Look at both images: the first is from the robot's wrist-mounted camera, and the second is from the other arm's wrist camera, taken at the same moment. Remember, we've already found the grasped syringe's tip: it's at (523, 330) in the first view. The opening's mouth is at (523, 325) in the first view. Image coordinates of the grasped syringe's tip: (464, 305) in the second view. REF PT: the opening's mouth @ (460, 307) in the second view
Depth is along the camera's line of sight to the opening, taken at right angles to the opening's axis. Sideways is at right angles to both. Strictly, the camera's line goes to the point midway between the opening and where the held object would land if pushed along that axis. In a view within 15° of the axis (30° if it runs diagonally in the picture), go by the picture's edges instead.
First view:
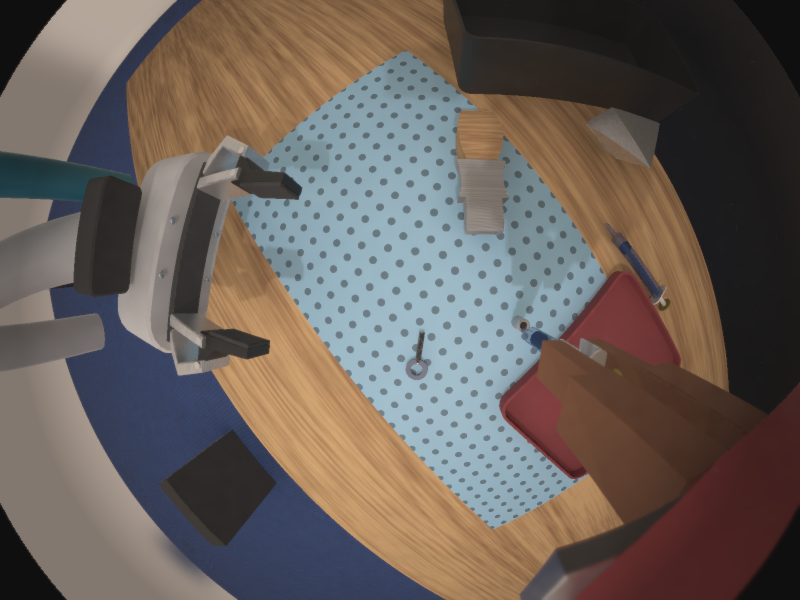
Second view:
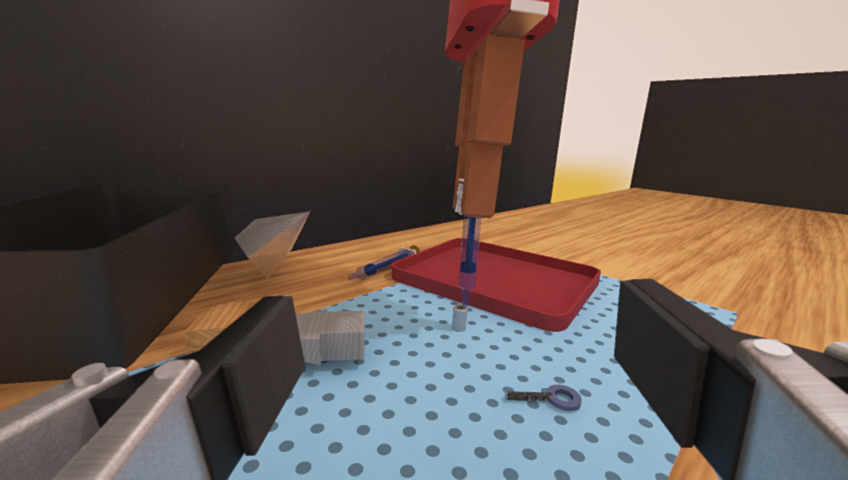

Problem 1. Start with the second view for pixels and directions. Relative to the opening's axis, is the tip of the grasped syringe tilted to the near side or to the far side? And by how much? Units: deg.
5 degrees to the near side
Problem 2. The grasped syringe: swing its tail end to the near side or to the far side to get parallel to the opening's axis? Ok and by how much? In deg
5 degrees to the near side
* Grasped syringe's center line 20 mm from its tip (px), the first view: (534, 336)
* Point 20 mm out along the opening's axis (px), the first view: (532, 331)
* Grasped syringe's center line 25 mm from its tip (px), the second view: (467, 272)
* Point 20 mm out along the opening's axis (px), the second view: (462, 281)
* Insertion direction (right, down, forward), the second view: [-0.04, 0.96, 0.28]
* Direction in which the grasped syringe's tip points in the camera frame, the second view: [-0.06, 0.98, 0.19]
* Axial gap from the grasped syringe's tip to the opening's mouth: 1.6 mm
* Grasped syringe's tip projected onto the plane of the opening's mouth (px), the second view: (464, 307)
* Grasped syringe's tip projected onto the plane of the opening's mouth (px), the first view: (522, 329)
